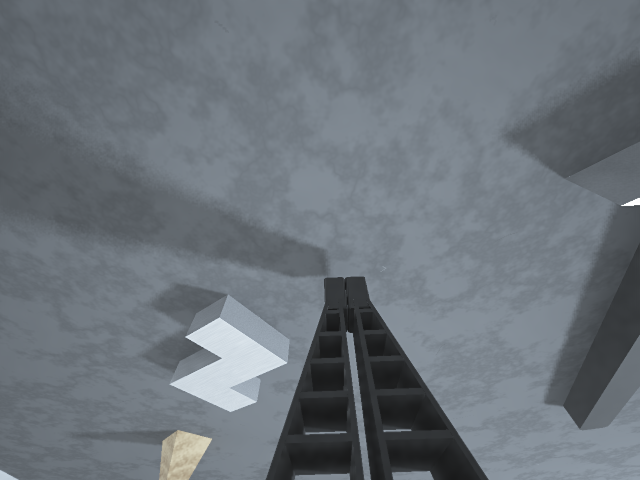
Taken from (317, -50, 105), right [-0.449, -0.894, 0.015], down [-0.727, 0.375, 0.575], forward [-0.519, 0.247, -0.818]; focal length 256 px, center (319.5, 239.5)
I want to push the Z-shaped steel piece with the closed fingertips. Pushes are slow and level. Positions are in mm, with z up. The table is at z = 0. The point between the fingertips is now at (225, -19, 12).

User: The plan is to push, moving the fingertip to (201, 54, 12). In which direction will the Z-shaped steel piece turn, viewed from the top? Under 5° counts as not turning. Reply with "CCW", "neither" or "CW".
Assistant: neither
